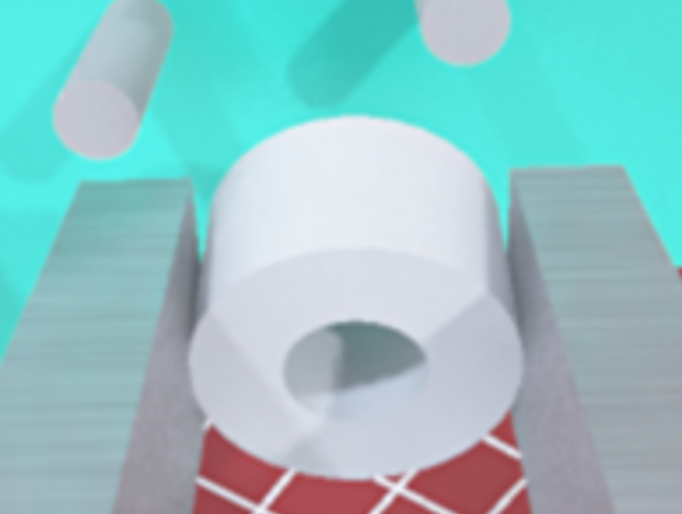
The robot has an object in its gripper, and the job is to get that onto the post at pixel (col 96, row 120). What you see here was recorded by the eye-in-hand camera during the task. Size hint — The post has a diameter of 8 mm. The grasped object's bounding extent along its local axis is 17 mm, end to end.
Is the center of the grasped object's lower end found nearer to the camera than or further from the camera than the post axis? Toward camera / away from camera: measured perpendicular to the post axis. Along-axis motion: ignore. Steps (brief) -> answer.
Leading end at x=354, y=237, post at x=96, y=120
Gap along the axis ≈ 8.5 mm
Pushed straight on, it lands at x=352, y=195
Its miss has a component of 24.3 px further from the camera
Scale that way ≈ 9.46 px/mm
Offset = 24.3 / 9.46 = 2.6 mm
Answer: further
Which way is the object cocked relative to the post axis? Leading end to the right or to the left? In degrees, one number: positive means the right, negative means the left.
-2
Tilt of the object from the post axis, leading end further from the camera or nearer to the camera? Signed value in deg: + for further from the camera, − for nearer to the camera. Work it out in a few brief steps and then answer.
If it were straight, the object would be seen about 29° from end-on
It's seen about 40° from end-on
Its back end leans 40 - 29 = 11° further from the camera, so its leading end points nearer to the camera
Answer: -11
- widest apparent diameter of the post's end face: 87 px
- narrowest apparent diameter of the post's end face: 76 px
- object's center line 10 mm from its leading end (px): x=355, y=313
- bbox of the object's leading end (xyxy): [207, 116, 500, 339]
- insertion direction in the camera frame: [-0.01, -0.48, 0.88]
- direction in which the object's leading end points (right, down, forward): [0.00, -0.64, 0.77]
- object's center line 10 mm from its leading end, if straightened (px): x=356, y=294
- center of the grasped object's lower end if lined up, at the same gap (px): x=79, y=158
